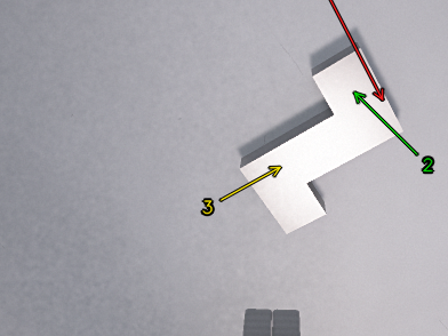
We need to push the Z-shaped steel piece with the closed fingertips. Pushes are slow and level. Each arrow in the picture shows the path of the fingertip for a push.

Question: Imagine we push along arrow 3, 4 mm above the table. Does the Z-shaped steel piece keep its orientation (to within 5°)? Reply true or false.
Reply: true
